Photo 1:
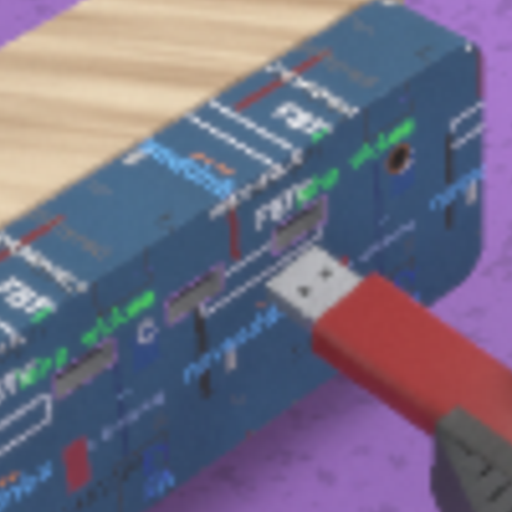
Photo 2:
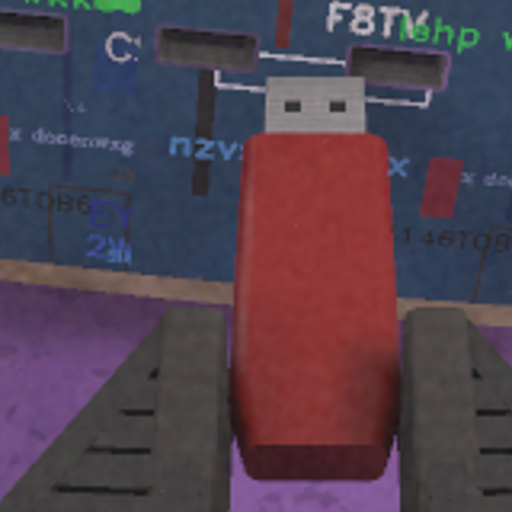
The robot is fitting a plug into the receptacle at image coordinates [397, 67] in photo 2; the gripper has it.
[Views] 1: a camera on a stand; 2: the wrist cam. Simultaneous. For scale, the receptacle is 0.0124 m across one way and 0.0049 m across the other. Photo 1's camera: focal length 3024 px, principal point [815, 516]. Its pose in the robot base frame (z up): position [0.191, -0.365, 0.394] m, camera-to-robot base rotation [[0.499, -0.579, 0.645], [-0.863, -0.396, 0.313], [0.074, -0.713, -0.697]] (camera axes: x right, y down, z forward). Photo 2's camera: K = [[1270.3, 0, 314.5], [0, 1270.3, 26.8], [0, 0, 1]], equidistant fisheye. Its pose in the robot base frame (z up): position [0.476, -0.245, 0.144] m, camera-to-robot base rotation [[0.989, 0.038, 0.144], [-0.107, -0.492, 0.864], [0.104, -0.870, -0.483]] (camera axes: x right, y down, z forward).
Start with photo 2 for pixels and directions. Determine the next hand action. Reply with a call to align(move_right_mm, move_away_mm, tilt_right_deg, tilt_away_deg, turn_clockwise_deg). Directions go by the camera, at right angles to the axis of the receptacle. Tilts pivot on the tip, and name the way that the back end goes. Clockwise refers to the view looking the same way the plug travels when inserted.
align(10.5, 1.9, 0, -10, 6)

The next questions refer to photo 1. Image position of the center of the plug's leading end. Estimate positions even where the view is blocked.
[289, 272]

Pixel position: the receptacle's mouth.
[299, 224]

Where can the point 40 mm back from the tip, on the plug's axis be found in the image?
[470, 403]

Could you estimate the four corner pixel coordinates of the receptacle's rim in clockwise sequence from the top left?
[273, 230], [324, 196], [325, 218], [275, 252]

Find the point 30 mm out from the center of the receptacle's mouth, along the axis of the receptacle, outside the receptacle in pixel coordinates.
[430, 300]

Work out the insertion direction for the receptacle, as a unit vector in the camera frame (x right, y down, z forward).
[-0.80, -0.46, 0.39]

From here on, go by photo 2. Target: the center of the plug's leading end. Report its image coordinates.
[315, 89]

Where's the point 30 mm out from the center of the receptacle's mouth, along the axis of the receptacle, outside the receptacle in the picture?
[409, 207]

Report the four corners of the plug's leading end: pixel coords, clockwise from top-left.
[266, 75], [364, 75], [363, 102], [266, 102]

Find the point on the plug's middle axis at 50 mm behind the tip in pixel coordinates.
[315, 433]

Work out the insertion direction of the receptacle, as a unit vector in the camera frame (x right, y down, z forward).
[0.01, -0.48, 0.87]

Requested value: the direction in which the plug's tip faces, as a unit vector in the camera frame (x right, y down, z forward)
[0.00, -0.63, 0.78]

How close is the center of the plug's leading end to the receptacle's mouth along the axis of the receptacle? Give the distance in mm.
7.8 mm

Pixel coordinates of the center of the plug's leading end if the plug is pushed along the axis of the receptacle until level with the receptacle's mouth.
[315, 57]

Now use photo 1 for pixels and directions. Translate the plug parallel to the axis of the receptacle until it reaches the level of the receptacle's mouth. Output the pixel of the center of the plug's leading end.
[255, 252]

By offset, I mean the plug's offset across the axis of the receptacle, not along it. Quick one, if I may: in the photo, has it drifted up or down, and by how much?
Down, 7.9 mm

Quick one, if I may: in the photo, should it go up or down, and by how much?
Up, 7.9 mm
